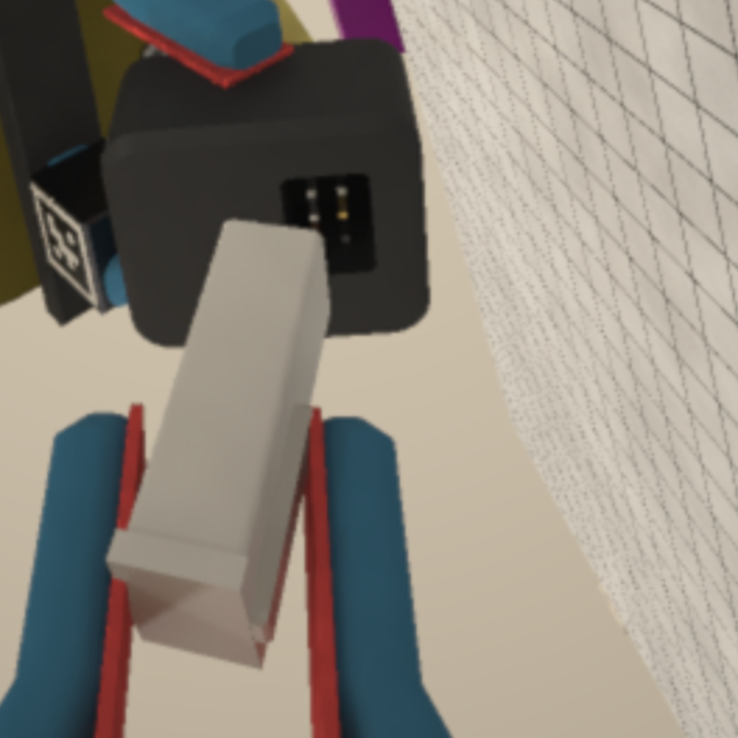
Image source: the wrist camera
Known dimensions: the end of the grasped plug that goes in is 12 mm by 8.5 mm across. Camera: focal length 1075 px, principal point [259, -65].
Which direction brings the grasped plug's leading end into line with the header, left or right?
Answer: right

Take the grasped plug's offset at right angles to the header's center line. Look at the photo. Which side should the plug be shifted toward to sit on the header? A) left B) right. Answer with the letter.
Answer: B

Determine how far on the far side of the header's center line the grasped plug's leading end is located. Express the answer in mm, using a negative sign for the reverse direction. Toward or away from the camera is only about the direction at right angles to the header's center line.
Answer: -6.1
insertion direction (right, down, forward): [0.01, -0.41, 0.91]
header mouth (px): [329, 226]
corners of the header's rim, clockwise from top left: [278, 179], [369, 172], [377, 271], [290, 278]
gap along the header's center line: 12.5 mm
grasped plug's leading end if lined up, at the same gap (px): [335, 318]
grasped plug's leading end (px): [279, 265]
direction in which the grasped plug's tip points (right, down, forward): [0.24, -0.62, 0.75]
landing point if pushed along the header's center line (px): [279, 177]

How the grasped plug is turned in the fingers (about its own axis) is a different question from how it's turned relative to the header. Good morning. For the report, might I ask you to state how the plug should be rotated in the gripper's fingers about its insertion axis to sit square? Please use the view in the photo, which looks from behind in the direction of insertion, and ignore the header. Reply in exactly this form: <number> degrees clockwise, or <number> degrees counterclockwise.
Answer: 8 degrees clockwise

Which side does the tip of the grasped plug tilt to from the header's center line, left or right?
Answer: right

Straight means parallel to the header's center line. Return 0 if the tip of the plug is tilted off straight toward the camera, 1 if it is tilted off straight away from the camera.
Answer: 0

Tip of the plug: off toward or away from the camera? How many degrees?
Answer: Toward, 15°
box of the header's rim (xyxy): [278, 172, 377, 278]
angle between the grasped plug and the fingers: 15°
